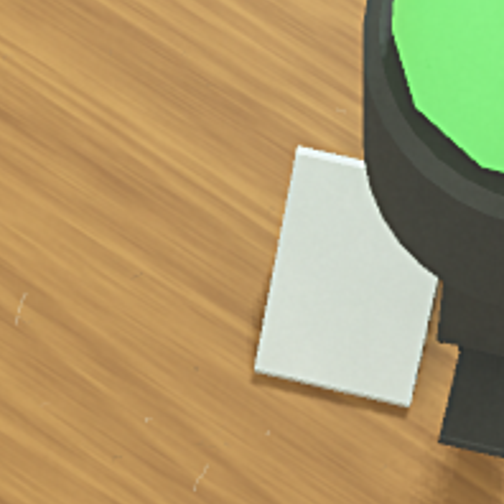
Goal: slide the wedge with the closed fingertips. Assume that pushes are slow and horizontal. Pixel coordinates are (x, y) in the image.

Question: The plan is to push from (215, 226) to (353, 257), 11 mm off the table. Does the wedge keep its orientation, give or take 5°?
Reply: Yes

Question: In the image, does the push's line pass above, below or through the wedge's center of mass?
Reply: Through it

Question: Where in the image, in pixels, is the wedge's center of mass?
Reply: (361, 260)

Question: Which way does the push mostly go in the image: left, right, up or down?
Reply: right
